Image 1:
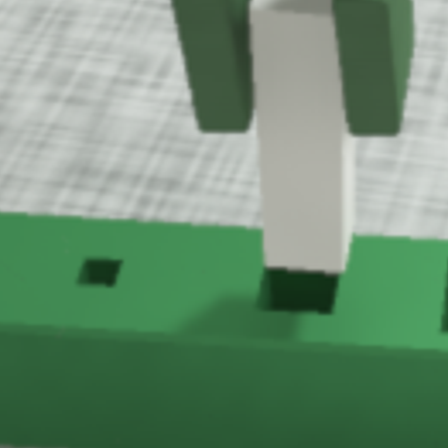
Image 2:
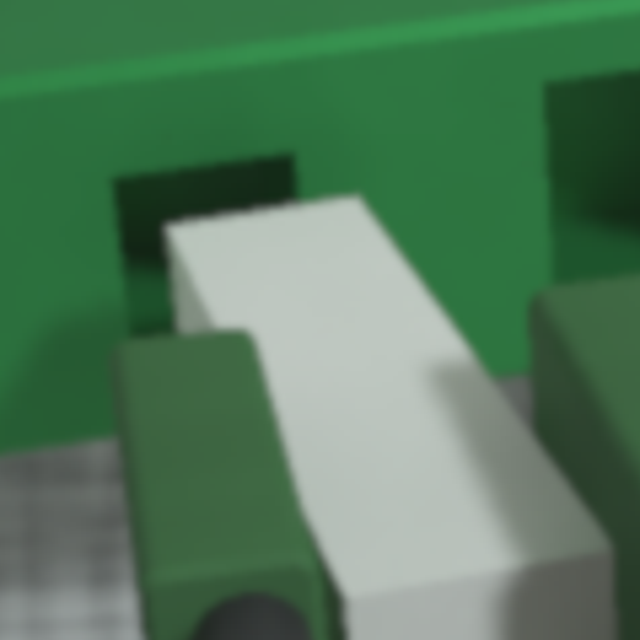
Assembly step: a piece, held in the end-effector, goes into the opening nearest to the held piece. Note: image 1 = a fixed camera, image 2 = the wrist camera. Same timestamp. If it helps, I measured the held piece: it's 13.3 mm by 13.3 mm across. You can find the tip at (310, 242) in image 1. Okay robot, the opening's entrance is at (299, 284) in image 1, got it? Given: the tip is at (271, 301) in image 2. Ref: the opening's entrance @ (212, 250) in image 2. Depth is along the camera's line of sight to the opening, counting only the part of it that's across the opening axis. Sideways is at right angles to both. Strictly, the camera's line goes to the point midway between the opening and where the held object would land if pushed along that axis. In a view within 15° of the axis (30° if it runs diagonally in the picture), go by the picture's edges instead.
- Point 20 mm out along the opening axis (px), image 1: (291, 200)
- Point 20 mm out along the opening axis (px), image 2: (256, 360)
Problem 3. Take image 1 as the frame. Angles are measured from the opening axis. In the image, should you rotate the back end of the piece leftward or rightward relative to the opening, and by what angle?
Leftward, 2°
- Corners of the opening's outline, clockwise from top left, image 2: (110, 177), (295, 151), (310, 321), (130, 348)
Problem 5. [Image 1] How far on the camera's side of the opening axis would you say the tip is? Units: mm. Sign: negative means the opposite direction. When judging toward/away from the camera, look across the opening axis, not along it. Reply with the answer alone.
1
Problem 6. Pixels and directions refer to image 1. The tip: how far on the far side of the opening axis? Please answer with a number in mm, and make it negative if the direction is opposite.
-1
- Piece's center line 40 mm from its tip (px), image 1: (304, 52)
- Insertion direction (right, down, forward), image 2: [-0.16, -0.32, 0.93]
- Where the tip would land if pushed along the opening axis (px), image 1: (314, 285)
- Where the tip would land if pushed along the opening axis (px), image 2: (247, 246)
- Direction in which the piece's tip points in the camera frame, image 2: [-0.19, -0.31, 0.93]
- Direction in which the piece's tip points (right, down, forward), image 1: [-0.09, 0.70, 0.71]
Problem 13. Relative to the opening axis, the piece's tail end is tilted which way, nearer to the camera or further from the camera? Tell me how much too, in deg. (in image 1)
0°
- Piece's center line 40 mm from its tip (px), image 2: (423, 575)
